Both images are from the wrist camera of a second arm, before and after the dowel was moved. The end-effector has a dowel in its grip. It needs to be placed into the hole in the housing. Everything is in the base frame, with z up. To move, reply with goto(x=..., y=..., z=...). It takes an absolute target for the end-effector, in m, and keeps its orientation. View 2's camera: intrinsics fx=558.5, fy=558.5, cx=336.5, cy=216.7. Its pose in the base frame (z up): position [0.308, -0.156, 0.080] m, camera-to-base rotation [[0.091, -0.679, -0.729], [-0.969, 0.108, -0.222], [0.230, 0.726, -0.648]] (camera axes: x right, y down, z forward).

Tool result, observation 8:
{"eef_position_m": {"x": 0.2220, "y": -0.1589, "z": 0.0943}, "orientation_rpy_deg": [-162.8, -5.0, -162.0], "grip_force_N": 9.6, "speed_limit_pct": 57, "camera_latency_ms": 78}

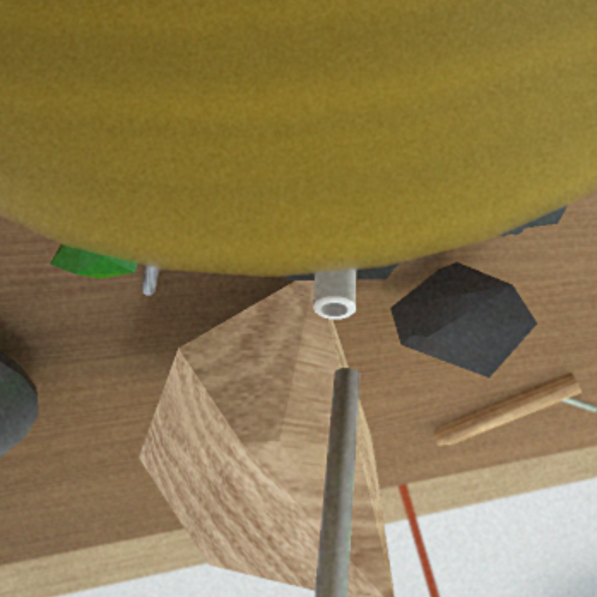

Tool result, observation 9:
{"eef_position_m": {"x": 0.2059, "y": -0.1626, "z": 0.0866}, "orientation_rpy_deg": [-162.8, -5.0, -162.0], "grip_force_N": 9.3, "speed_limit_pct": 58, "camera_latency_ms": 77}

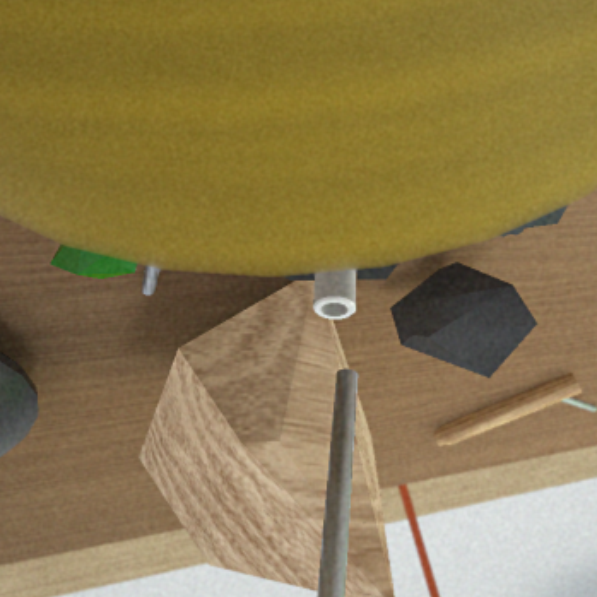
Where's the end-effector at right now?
{"x": 0.2059, "y": -0.1626, "z": 0.0866}

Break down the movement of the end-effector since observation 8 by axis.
{"x": -0.0161, "y": -0.0037, "z": -0.0077}
